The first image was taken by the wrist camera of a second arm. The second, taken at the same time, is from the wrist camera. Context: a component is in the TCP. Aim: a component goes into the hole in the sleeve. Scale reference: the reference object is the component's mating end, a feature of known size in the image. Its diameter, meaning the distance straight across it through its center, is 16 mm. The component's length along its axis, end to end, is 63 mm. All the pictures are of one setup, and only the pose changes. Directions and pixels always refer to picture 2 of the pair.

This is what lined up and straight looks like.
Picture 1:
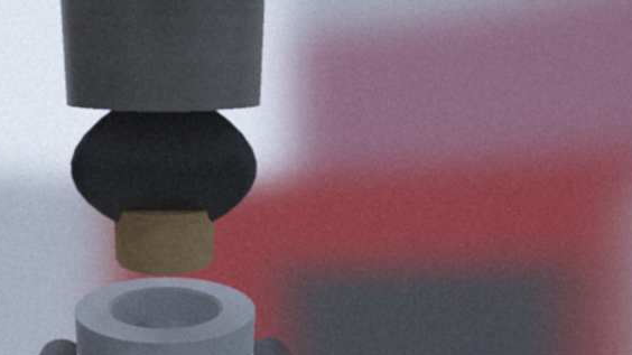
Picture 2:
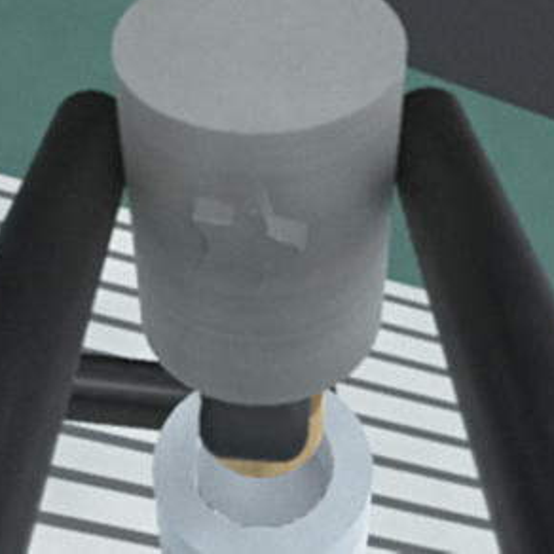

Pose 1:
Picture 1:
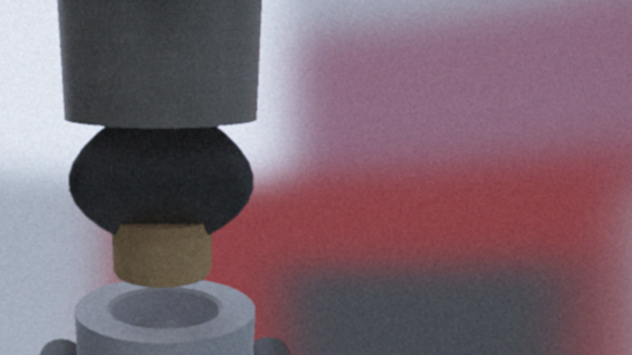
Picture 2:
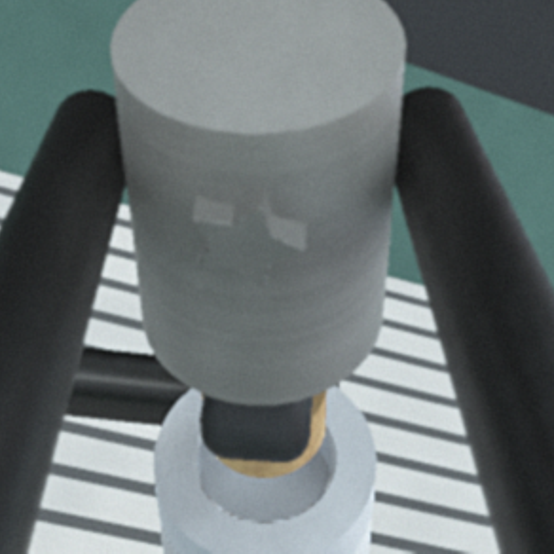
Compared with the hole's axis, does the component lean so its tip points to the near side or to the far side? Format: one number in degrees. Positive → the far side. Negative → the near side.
0

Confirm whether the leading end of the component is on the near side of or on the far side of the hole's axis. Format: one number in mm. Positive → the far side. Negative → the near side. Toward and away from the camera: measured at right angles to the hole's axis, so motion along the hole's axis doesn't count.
0.4
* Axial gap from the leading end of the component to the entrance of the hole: 6.0 mm

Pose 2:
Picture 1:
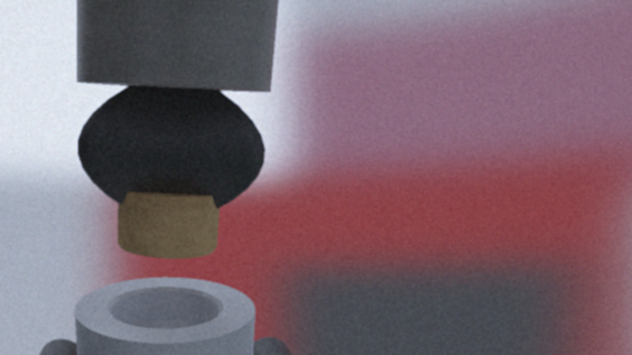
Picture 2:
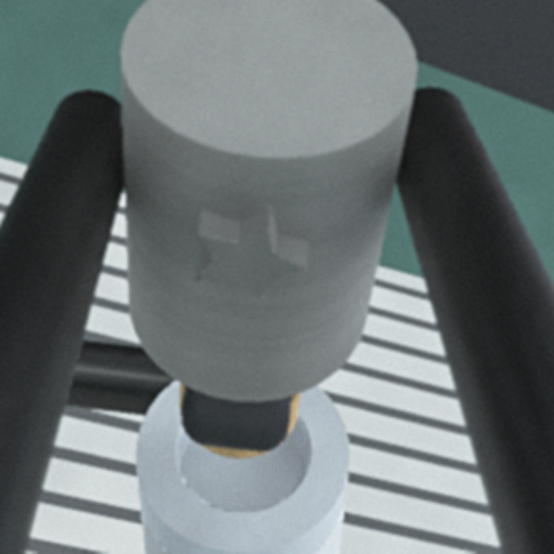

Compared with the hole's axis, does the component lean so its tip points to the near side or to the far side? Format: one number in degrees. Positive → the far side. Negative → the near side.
3

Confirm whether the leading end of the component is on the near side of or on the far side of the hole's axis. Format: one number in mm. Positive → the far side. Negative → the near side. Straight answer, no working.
-0.3
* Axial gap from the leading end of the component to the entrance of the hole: 10.4 mm

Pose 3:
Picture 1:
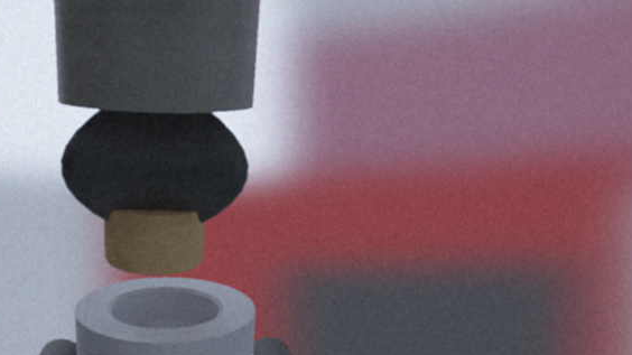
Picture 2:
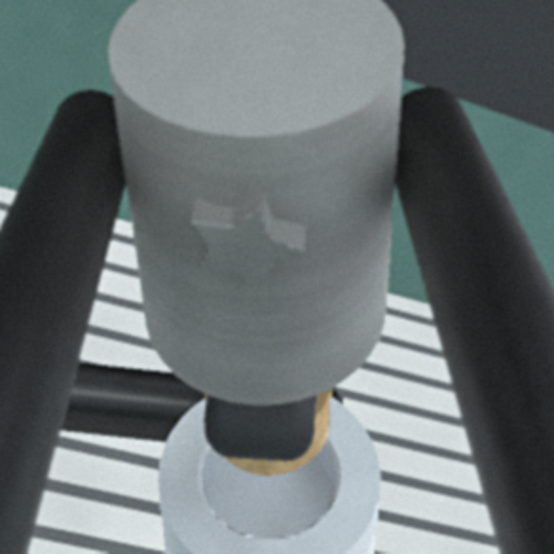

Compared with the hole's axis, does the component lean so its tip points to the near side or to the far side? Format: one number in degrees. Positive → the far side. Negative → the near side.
1

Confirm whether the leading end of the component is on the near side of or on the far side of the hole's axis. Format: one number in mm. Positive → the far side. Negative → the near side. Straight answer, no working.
1.7
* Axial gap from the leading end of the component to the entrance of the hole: 8.2 mm
